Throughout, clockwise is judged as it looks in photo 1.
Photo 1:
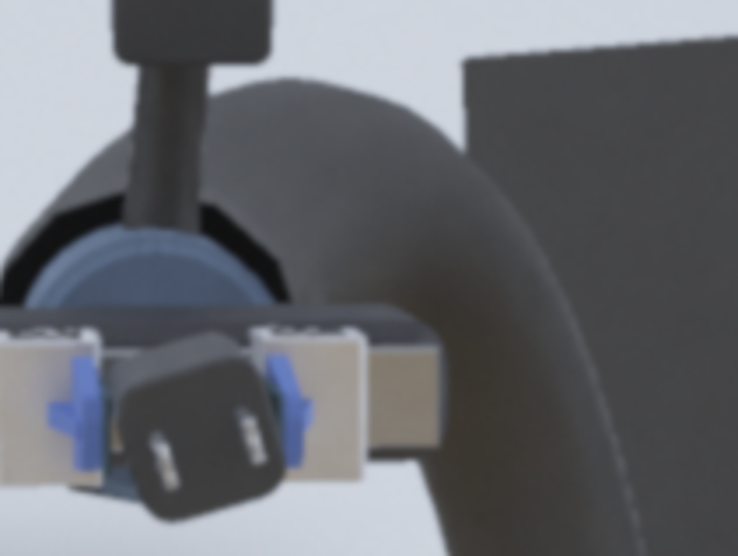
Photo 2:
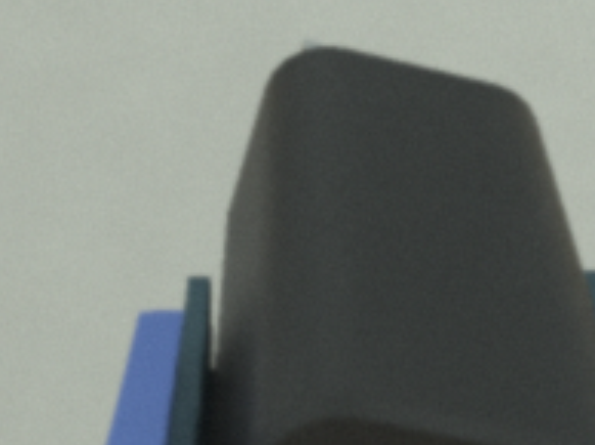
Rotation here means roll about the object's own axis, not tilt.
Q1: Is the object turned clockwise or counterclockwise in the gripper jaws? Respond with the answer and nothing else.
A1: counterclockwise
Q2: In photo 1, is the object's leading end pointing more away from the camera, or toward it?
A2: toward
